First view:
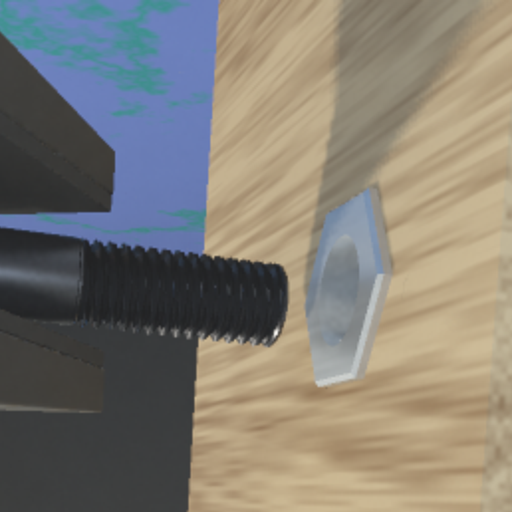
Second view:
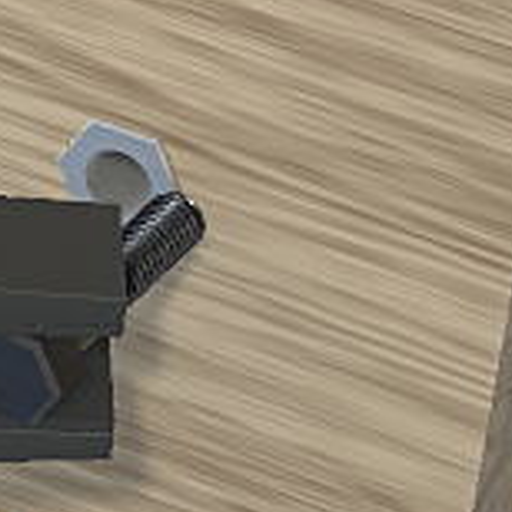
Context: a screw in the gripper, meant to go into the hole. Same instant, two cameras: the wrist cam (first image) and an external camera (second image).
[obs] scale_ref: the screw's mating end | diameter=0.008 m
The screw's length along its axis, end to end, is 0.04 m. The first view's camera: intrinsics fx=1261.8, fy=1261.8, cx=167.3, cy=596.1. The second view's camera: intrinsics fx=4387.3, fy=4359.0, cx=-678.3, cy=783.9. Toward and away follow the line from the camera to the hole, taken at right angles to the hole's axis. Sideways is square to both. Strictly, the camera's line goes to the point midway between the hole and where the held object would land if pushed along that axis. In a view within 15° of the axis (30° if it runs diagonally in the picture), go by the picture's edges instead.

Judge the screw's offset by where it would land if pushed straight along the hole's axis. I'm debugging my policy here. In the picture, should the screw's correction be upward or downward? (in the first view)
Upward
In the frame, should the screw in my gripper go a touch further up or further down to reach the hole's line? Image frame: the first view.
up
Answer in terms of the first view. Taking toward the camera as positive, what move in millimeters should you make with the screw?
9.7 mm
